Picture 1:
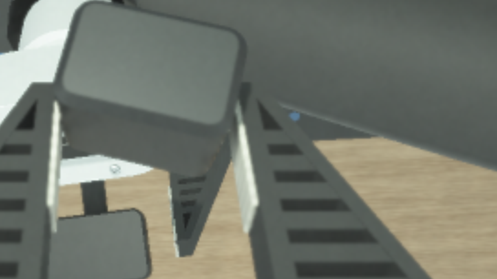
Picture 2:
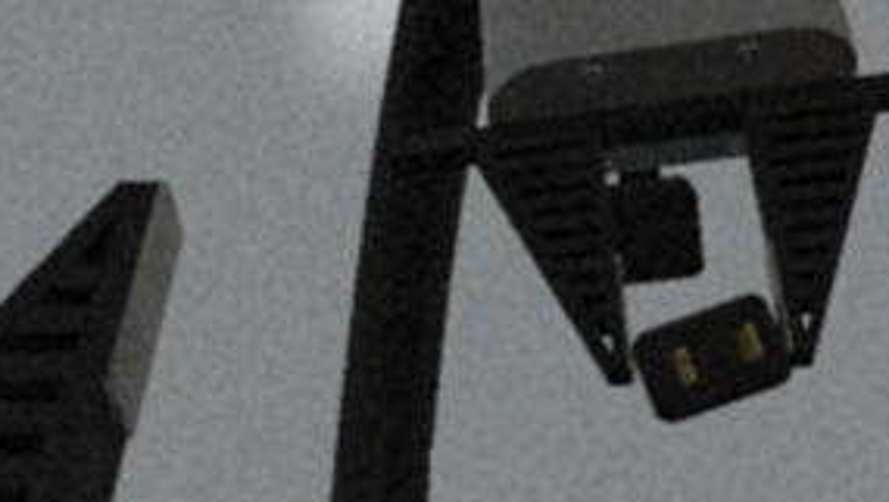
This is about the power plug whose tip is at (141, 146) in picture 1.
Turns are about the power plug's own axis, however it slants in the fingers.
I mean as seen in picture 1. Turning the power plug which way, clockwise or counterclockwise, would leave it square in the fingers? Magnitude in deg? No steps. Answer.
Counterclockwise, 14.1°
